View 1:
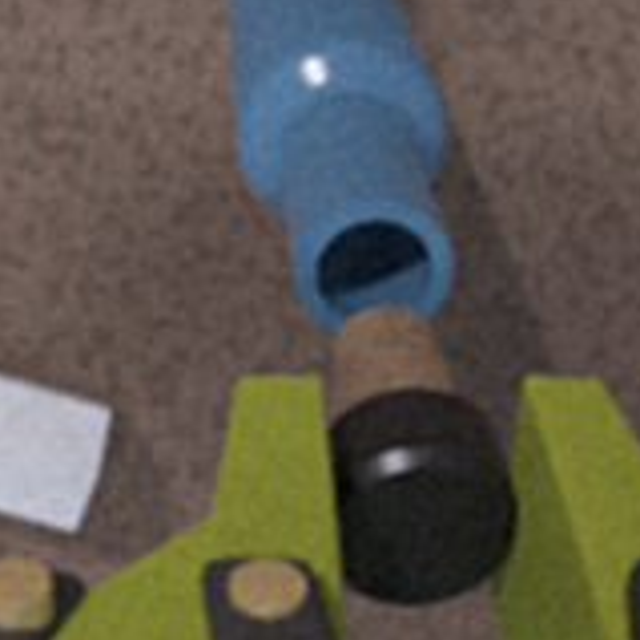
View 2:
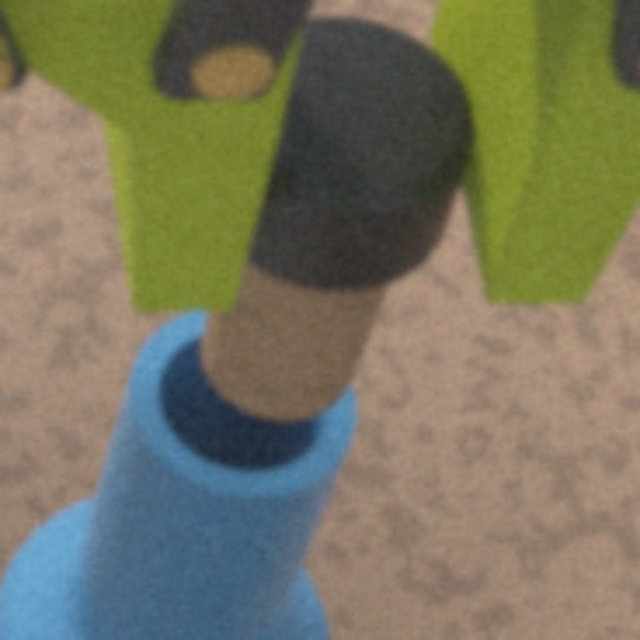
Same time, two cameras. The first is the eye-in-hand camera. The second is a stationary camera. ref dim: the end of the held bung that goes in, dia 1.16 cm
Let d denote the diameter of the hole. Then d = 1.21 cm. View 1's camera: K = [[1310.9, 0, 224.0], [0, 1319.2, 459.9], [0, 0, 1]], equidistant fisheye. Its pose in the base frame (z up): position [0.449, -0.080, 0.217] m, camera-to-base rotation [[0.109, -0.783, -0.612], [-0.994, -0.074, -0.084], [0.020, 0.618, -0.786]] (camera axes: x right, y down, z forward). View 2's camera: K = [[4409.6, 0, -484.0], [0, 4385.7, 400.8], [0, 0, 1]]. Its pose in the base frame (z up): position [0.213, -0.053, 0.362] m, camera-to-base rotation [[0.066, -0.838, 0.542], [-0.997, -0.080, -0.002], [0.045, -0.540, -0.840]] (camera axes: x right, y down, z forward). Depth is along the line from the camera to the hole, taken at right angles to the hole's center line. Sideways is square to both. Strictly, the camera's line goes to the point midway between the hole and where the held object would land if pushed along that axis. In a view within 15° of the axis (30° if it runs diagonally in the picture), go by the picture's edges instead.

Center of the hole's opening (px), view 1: (374, 272)
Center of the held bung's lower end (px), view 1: (385, 354)
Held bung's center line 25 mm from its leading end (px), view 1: (416, 517)
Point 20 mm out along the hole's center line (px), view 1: (400, 386)
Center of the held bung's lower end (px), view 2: (278, 356)
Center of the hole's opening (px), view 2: (242, 400)
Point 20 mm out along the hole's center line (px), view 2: (297, 239)
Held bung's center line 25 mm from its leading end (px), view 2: (342, 130)
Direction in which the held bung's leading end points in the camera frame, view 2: [-0.02, 0.57, 0.82]
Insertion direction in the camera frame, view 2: [-0.04, 0.54, 0.84]
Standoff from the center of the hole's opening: 10.3 mm
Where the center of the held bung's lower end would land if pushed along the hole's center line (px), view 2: (250, 436)
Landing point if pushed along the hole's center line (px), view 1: (373, 298)

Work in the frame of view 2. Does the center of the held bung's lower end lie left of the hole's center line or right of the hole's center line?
Right

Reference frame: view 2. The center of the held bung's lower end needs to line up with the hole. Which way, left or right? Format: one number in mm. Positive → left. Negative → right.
1.3

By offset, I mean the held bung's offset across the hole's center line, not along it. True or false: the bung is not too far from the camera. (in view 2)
True

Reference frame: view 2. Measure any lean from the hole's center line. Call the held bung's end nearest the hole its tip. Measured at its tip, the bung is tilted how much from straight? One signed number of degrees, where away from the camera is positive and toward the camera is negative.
-2°

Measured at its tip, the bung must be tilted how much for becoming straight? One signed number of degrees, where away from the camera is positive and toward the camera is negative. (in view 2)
+2°

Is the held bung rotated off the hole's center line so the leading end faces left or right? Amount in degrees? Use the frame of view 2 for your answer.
Right, 2°

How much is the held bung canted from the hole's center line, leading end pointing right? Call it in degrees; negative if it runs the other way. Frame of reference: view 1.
1
